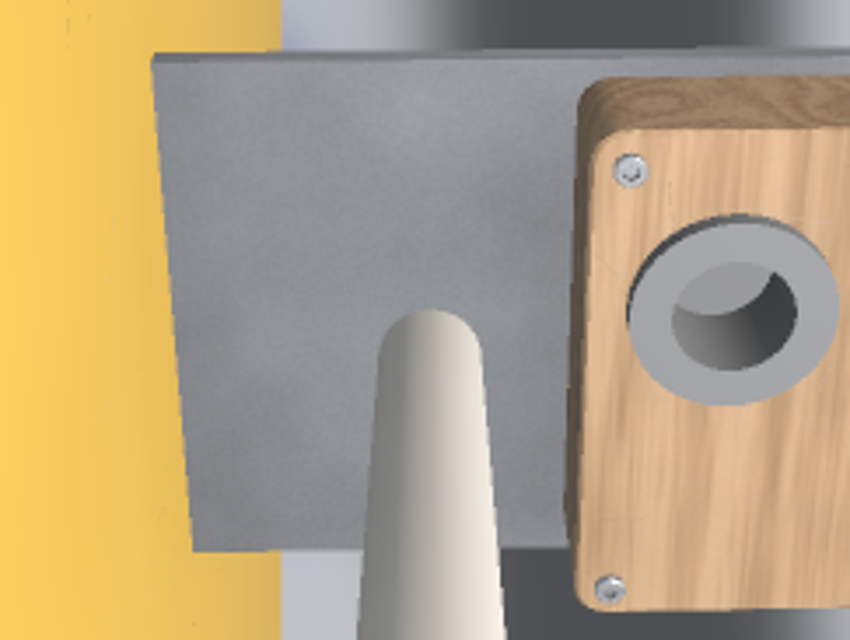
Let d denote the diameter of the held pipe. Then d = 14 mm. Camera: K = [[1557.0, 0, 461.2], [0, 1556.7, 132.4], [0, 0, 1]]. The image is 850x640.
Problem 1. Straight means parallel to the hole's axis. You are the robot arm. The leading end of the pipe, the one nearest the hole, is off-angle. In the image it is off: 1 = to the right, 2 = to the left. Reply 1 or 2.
2

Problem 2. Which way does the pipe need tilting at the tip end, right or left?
Right

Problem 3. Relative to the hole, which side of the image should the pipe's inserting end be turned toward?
Right

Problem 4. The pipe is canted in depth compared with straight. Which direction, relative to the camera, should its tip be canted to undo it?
Toward the camera

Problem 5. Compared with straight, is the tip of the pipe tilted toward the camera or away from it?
The tip is tilted 10° away from the camera.

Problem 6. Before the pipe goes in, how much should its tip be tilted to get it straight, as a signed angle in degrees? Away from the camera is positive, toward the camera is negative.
-10°

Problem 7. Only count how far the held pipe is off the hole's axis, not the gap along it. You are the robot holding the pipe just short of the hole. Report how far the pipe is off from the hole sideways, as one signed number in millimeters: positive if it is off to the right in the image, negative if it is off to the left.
-43 mm
